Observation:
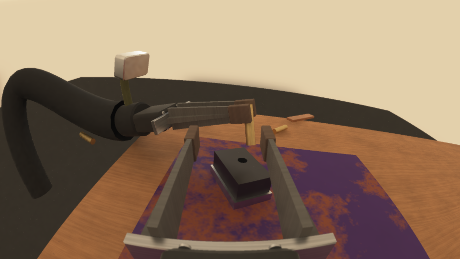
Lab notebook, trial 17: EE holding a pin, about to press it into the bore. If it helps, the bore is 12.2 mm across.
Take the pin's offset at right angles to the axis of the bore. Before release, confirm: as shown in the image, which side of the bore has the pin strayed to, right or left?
Right
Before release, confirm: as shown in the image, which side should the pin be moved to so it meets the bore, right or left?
Left
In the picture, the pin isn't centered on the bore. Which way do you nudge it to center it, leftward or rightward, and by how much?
Leftward, 7.3 mm
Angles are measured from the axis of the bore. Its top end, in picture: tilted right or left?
left
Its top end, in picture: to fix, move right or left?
right
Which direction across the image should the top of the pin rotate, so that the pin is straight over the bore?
Right
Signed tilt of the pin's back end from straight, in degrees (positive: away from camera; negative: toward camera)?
+21°
